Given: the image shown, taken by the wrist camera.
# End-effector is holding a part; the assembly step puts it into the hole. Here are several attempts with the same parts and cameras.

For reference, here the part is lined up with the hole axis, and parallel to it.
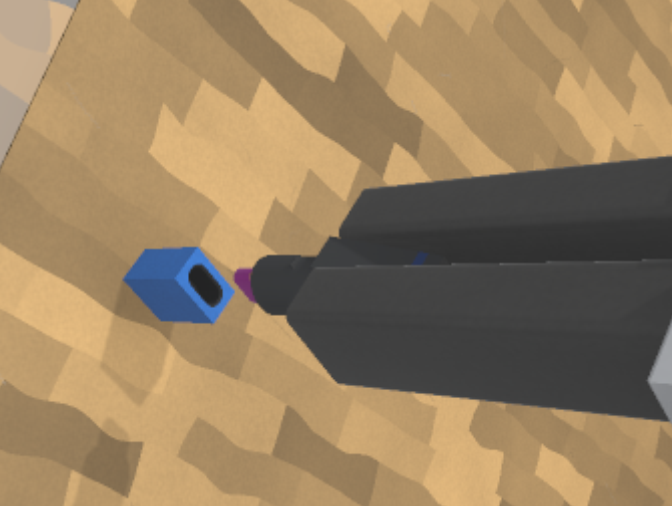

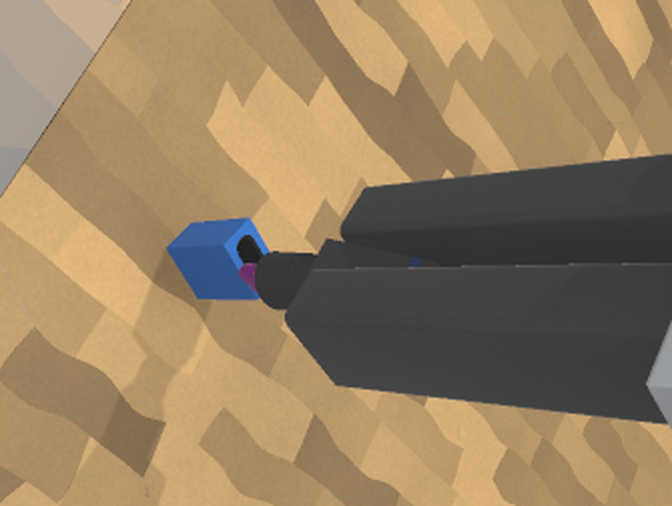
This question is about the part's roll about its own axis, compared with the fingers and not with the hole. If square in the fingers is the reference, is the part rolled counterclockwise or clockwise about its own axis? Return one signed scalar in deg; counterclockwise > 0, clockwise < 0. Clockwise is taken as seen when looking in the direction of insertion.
7
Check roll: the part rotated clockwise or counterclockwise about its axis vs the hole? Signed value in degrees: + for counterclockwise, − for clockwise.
16
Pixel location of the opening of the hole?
(253, 259)
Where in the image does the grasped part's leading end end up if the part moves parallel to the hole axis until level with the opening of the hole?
(249, 279)

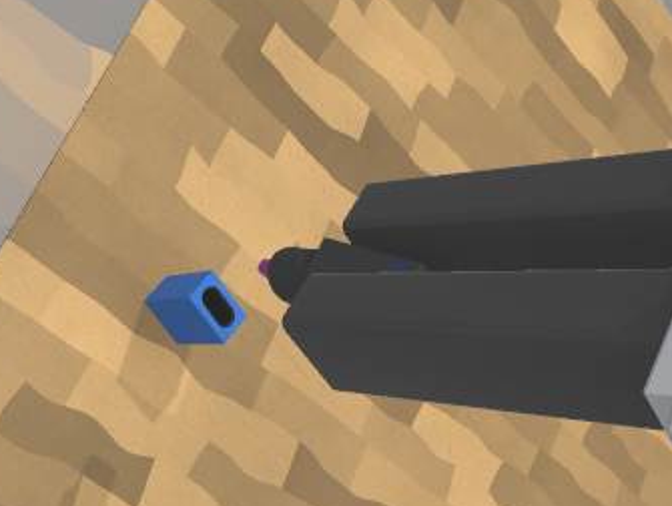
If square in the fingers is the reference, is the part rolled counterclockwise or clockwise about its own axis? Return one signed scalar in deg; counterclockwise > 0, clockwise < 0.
10
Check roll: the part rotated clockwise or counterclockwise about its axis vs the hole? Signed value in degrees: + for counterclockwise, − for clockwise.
17
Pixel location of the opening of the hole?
(218, 307)
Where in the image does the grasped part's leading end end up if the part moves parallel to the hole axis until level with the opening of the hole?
(208, 281)

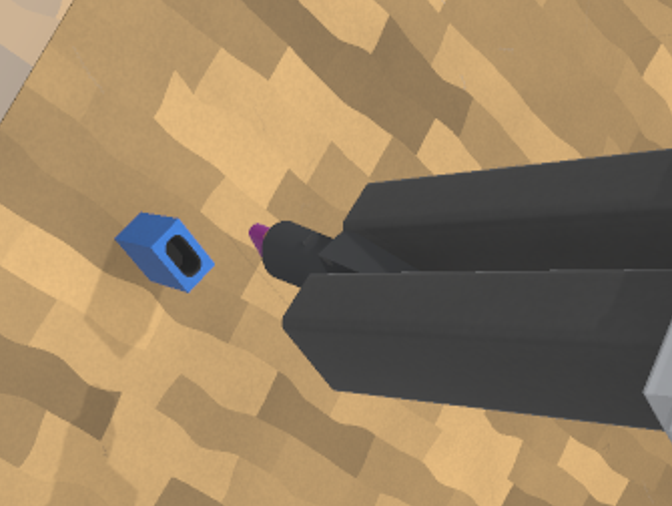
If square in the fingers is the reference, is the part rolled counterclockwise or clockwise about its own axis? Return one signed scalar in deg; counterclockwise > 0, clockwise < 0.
-2
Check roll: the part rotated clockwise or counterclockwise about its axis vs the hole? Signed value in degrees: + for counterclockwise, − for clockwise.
-3
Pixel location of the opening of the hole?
(183, 256)
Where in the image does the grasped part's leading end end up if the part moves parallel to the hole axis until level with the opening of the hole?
(205, 230)

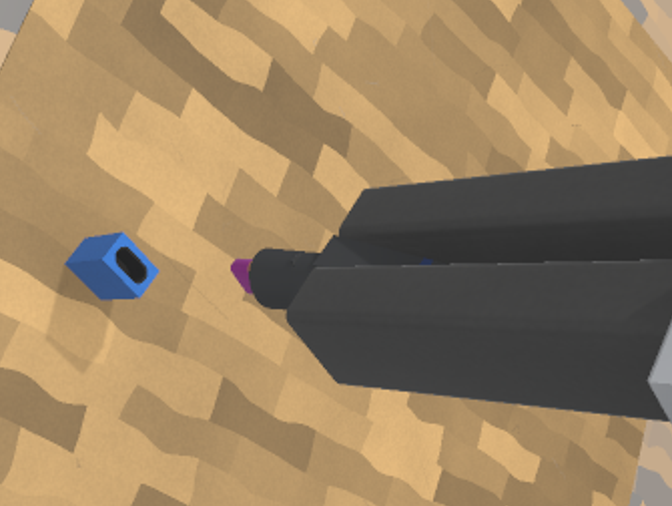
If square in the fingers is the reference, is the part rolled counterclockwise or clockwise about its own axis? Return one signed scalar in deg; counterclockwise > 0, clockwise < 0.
-1
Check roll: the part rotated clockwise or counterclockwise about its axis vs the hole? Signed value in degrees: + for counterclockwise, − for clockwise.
-1
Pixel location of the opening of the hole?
(131, 265)
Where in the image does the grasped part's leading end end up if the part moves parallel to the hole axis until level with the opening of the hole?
(116, 285)

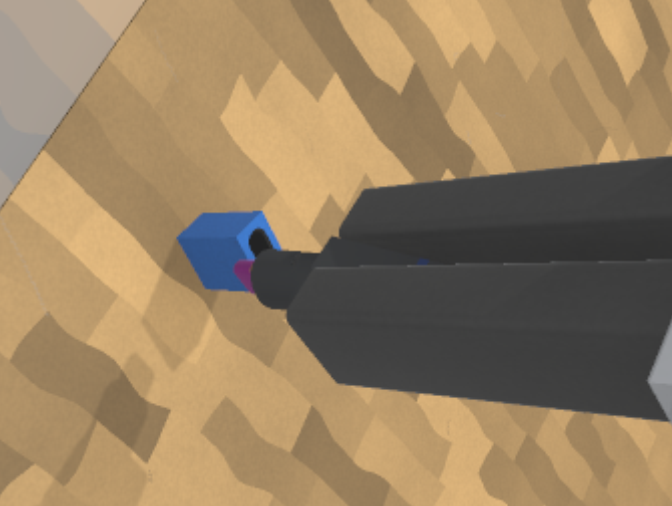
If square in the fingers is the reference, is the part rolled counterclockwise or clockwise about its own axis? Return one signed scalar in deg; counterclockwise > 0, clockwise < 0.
1
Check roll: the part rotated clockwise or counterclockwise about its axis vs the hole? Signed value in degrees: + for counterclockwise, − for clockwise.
11
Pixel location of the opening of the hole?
(264, 252)
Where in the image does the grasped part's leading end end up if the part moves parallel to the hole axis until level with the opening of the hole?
(240, 276)
